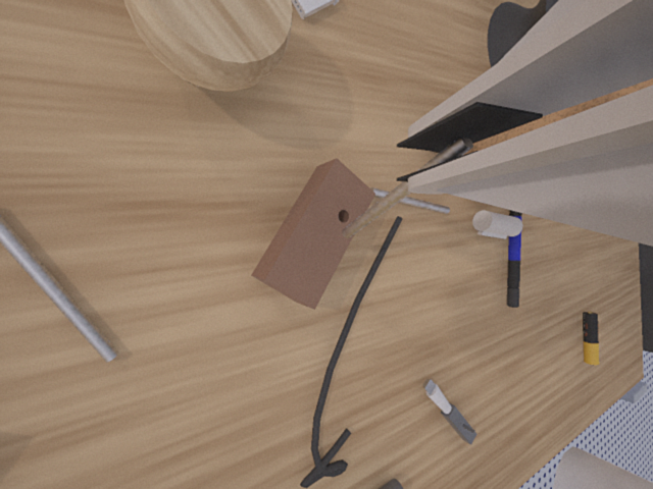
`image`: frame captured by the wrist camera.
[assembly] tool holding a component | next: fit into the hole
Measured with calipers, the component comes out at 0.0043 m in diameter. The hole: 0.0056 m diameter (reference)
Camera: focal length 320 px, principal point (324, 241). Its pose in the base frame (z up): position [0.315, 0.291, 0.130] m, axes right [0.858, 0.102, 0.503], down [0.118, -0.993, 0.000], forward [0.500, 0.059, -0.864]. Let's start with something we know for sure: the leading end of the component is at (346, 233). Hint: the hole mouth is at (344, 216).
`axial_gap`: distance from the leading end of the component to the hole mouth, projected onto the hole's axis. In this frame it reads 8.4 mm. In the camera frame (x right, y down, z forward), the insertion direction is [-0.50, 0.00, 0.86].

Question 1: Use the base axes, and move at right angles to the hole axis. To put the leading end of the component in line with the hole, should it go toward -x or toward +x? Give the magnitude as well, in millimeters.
+x, 3.6 mm
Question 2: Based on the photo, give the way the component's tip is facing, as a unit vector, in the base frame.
[0.02, -0.39, -0.92]
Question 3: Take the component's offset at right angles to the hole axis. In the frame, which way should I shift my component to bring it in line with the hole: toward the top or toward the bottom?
top
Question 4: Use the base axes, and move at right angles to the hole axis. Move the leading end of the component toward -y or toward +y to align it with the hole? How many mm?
+y, 8.0 mm
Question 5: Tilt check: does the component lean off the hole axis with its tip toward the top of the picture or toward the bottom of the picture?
down
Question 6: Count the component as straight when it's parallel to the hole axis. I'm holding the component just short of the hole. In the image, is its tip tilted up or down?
Down
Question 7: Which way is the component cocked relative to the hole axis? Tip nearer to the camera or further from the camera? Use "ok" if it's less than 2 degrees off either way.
nearer
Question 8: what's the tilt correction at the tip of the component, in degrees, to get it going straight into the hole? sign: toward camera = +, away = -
-4°
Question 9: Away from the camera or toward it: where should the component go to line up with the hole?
Away from it
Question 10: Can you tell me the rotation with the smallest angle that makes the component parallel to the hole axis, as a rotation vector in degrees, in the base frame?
[23, 1, 0]
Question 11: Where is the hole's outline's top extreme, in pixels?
(343, 209)
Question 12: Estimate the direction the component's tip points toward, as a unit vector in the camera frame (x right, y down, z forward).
[-0.49, 0.39, 0.78]
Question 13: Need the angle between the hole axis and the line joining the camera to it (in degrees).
34 degrees
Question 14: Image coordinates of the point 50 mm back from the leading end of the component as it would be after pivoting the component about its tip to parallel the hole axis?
(455, 229)
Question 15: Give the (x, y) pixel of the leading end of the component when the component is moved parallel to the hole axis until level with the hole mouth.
(335, 233)
